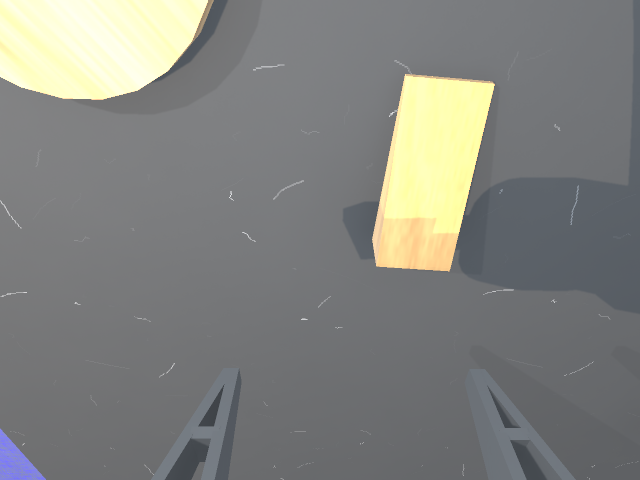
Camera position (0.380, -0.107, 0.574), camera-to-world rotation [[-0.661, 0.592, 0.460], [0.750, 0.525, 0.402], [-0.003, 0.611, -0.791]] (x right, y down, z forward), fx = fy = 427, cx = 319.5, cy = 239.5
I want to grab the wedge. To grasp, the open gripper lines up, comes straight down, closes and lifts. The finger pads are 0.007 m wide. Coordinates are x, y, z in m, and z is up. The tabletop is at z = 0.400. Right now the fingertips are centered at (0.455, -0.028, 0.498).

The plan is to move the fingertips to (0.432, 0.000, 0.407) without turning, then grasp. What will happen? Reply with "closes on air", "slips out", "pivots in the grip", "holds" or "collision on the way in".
holds
